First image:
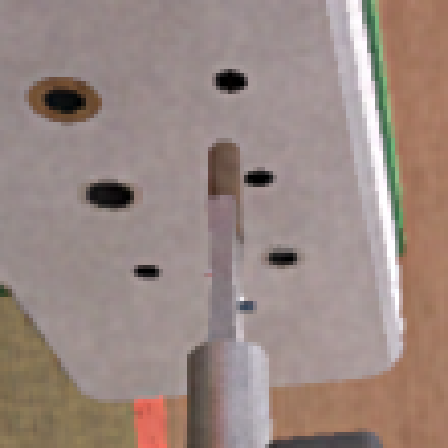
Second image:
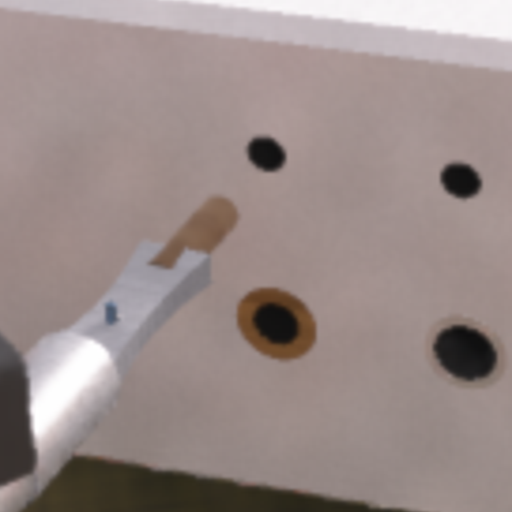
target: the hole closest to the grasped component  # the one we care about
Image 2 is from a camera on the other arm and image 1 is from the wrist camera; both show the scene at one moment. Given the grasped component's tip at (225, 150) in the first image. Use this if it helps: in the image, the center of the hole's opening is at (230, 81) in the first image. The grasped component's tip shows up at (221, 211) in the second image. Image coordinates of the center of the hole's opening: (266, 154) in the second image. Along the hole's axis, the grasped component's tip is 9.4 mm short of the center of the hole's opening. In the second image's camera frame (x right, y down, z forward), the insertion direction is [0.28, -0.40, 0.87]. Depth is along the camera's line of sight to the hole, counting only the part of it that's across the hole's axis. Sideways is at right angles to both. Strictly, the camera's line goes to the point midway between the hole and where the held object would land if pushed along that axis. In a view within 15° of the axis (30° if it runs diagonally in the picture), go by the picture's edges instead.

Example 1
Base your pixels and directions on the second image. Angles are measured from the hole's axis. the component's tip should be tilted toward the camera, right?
no
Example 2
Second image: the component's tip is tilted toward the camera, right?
yes
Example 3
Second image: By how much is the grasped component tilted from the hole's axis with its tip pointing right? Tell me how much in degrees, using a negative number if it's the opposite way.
+4.1
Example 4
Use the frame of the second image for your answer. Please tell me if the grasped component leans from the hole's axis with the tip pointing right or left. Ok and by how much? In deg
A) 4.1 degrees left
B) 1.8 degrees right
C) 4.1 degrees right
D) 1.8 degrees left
C
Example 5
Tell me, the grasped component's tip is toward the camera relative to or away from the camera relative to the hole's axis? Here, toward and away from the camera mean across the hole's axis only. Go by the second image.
away
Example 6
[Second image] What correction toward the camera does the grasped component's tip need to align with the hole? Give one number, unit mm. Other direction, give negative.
+1
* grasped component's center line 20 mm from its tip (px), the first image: (226, 308)
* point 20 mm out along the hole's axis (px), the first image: (235, 240)
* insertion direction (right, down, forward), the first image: [-0.06, -0.94, 0.34]
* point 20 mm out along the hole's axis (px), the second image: (183, 270)
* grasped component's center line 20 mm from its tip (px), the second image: (112, 333)
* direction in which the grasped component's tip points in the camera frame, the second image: [0.37, -0.39, 0.85]
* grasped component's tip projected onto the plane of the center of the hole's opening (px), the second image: (259, 159)
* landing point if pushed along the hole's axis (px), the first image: (222, 77)
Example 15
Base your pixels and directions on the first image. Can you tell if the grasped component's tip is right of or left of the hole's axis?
left
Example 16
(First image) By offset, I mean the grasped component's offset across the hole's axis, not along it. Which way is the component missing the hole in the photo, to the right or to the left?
It's missing it to the left.
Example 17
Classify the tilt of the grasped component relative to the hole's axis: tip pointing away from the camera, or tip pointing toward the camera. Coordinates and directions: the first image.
away
